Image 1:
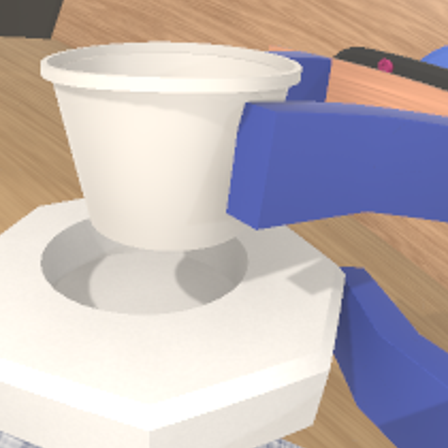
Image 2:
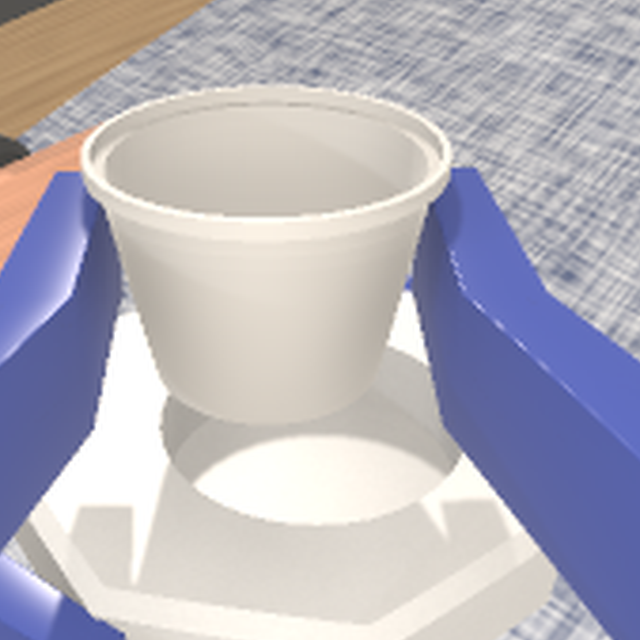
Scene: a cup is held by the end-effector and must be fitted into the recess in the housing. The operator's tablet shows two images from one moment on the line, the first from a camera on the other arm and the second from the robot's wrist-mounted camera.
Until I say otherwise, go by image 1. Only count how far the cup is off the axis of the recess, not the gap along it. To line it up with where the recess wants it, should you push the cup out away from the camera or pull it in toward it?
Push out
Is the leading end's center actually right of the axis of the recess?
Yes
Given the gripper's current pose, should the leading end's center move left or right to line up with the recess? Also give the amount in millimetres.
Left, 5 mm
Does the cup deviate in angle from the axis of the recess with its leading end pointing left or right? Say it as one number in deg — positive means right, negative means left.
0
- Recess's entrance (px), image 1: (144, 253)
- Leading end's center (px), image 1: (168, 212)
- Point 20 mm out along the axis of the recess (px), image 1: (144, 160)
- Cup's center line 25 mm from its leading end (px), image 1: (170, 80)
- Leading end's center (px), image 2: (268, 354)
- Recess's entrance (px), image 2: (313, 416)
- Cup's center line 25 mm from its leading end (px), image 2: (266, 175)
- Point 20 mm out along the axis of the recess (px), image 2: (316, 290)
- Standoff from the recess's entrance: 11 mm
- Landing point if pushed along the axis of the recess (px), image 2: (268, 422)
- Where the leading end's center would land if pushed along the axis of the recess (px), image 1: (167, 264)
